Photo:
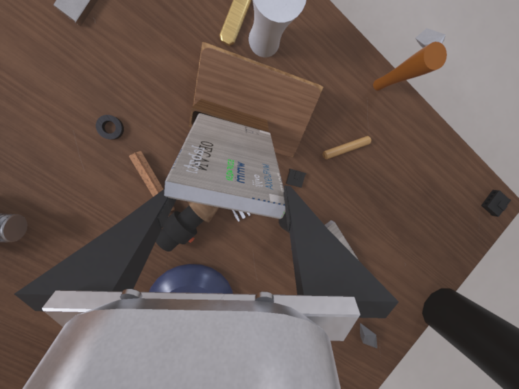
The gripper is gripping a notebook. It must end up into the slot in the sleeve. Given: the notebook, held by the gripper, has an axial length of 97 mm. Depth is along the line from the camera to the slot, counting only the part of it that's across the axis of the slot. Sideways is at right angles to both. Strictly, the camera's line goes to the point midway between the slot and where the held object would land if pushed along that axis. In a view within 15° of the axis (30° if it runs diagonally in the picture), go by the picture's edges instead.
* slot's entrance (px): (229, 129)
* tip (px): (234, 129)
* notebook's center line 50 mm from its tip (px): (232, 157)
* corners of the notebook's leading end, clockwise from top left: (198, 112), (270, 133), (267, 144), (196, 125)
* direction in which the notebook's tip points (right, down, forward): [-0.06, -0.61, 0.79]
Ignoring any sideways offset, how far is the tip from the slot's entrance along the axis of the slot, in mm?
Unclear from this far: roughly 0 to 15 mm. A closer look would help.
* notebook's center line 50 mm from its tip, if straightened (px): (228, 152)
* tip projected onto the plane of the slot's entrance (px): (235, 127)
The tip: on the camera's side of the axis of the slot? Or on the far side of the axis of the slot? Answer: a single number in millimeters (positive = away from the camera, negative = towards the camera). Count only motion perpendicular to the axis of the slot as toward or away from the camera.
-3.0
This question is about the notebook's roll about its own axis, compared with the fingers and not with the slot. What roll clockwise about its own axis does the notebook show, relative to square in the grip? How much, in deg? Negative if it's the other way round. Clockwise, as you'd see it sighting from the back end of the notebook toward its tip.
16
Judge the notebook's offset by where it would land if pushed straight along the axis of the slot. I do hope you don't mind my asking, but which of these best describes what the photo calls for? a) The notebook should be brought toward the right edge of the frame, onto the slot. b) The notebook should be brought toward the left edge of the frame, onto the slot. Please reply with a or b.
b
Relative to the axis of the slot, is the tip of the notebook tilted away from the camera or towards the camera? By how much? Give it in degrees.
towards, 3 deg
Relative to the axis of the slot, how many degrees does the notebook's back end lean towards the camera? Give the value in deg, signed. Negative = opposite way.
-3
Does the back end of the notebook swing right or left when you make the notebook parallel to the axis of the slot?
left
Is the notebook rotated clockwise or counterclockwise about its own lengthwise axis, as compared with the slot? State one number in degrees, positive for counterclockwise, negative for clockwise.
0
